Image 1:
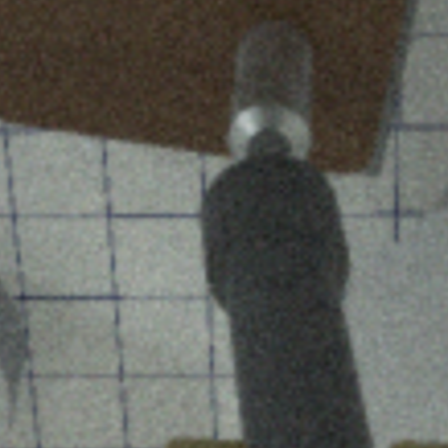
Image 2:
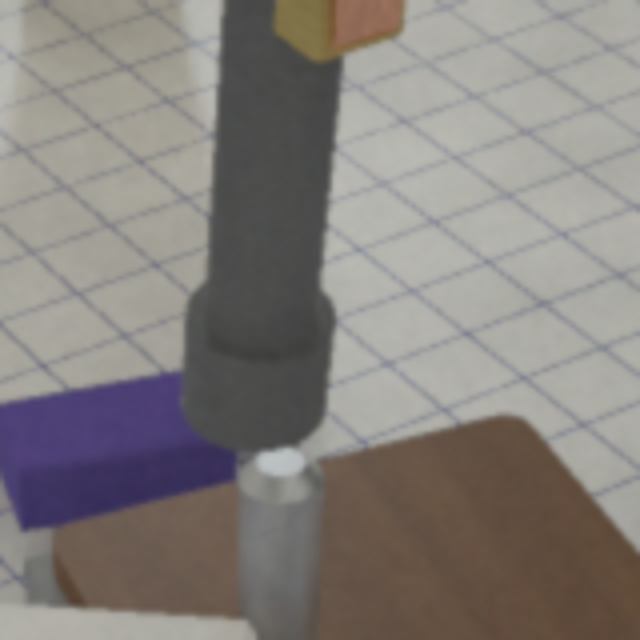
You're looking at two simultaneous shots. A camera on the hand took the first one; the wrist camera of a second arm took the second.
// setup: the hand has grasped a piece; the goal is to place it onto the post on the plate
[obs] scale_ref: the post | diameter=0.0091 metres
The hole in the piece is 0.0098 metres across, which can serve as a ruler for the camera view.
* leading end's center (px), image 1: (268, 213)
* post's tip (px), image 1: (268, 149)
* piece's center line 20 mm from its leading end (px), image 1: (285, 311)
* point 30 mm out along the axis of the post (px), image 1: (260, 290)
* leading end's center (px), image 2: (253, 406)
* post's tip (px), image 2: (281, 461)
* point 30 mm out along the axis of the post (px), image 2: (285, 198)
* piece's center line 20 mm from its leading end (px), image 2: (266, 238)
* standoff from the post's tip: 0.82 cm
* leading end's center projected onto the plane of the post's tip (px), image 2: (252, 473)
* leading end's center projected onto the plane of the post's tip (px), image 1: (270, 178)

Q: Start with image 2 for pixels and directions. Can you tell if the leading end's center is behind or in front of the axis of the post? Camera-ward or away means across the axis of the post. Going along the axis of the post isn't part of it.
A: in front

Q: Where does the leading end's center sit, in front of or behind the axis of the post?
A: in front

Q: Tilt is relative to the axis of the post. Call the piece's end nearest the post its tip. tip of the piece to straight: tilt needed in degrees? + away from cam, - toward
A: -5.2°
